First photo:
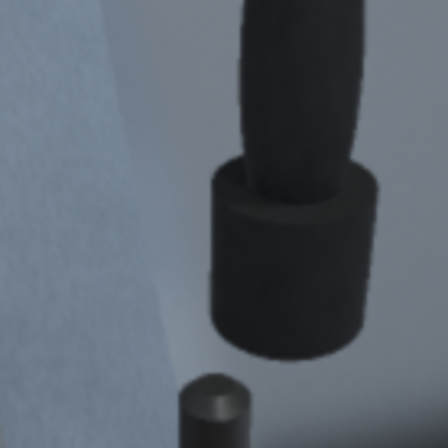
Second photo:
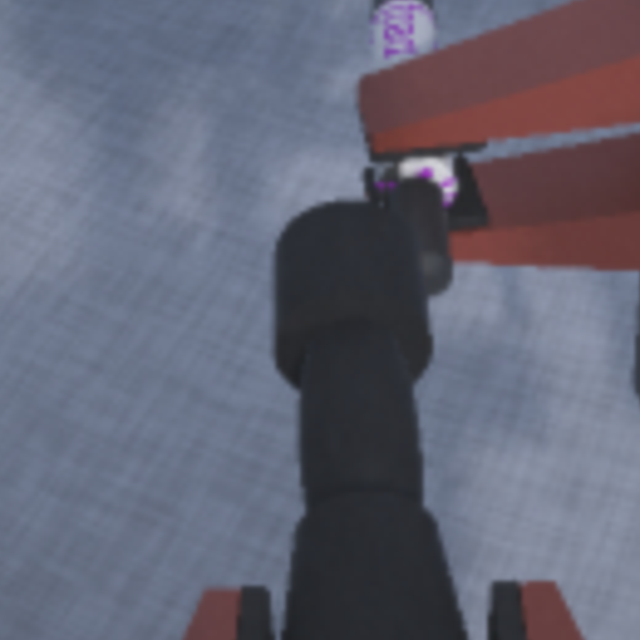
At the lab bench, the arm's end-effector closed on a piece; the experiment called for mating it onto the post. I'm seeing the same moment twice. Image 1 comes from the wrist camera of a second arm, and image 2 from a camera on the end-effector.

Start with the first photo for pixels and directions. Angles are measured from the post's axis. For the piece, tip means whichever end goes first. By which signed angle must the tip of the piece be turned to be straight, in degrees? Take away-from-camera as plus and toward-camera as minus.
-3°
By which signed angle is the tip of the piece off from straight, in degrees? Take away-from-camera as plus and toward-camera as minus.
+3°
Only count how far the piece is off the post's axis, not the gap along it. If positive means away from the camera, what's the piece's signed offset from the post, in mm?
+9.6 mm
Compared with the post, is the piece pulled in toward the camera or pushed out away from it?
Pushed out
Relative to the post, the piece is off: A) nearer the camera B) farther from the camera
B
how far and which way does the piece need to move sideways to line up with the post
7.5 mm left
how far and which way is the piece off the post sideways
7.5 mm right
